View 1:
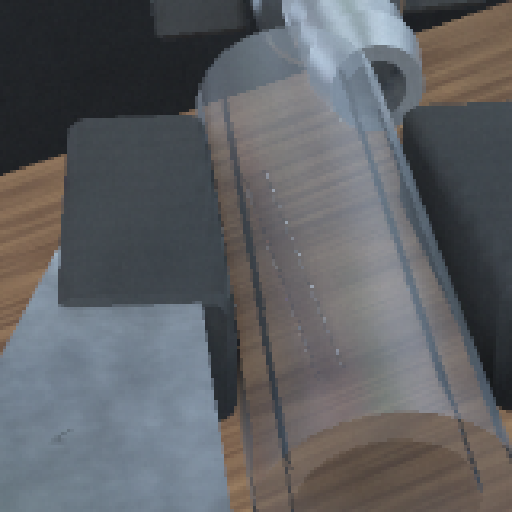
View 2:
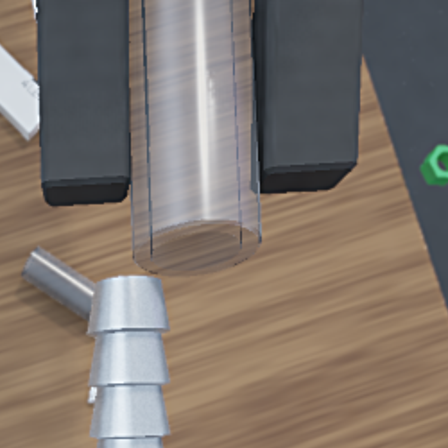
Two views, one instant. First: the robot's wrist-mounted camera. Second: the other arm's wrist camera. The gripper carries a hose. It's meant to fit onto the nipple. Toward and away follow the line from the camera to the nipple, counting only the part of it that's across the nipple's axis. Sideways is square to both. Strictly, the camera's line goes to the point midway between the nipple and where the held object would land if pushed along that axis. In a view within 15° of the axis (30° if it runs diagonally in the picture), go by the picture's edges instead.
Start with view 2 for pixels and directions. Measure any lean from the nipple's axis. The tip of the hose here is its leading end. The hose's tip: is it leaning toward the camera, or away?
toward
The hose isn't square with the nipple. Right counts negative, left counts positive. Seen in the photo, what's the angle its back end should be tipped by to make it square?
-2°
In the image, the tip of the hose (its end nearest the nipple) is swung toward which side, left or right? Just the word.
right
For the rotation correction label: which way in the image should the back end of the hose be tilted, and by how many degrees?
Right, 2°
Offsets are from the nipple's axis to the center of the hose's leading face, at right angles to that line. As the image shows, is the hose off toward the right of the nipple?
Yes
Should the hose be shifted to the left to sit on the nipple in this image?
Yes
